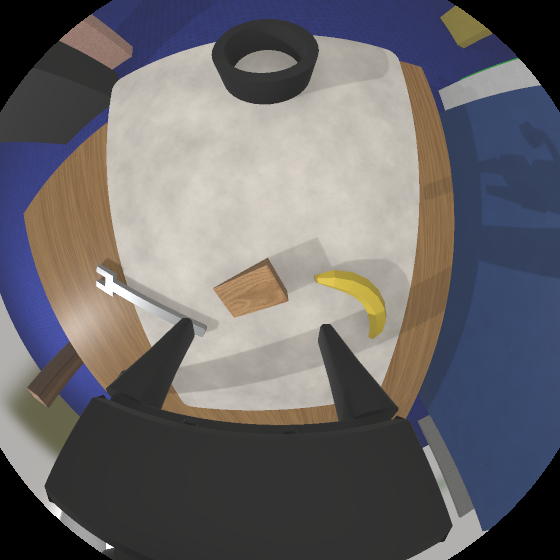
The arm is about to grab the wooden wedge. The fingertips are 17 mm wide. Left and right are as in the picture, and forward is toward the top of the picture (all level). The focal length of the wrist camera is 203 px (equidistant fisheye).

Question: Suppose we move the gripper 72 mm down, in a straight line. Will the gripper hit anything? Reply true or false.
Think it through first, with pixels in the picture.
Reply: Path of the gripper's tip: (254, 332) to (261, 286)
Height above the table: 109 mm to 36 mm
Nothing is in the way.
Answer: false
